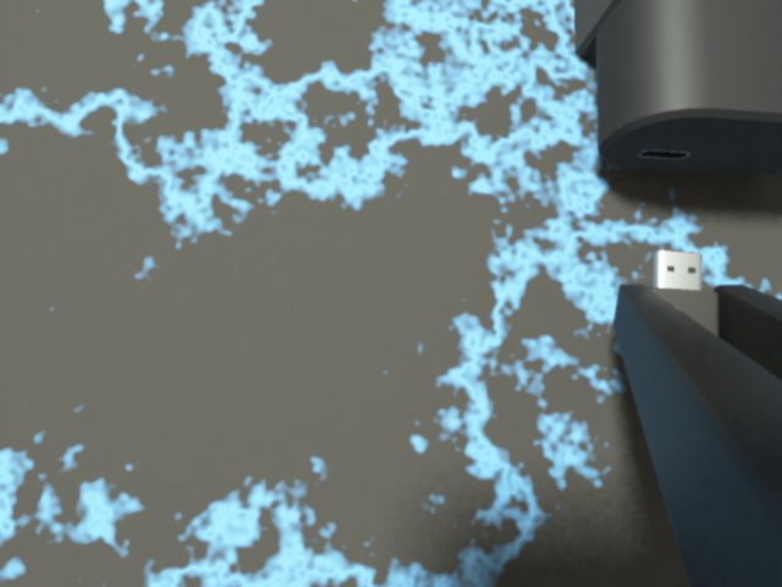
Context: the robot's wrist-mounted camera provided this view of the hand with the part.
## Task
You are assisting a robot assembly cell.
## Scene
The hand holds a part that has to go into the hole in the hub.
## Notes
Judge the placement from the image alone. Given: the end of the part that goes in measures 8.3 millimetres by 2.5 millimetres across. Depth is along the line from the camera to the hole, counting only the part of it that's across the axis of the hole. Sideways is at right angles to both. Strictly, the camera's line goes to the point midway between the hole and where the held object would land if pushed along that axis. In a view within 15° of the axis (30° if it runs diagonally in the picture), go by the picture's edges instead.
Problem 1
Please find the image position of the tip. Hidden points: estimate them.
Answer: x=677, y=252
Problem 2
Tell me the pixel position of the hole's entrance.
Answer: x=664, y=154
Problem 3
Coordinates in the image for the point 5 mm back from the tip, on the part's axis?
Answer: x=677, y=280
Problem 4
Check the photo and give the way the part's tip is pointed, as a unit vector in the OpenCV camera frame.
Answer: [0.07, -0.99, 0.13]
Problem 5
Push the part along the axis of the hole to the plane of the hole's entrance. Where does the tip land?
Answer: x=674, y=146
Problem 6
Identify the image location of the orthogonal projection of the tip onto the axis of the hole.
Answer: x=667, y=256
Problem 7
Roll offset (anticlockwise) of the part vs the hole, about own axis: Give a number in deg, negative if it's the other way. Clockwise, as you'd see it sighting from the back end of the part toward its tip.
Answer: +5
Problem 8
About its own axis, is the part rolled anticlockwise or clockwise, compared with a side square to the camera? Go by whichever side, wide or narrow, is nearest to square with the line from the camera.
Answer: Clockwise
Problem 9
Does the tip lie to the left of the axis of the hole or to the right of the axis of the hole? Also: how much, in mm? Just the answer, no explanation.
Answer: Right, 1.7 mm
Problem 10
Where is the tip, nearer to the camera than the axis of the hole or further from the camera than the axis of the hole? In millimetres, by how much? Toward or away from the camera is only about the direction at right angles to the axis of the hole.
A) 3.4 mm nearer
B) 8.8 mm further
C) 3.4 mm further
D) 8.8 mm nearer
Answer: A
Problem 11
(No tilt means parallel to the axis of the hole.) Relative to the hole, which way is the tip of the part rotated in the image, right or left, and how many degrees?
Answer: Right, 2 degrees
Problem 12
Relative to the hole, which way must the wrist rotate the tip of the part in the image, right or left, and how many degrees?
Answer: Left, 2 degrees
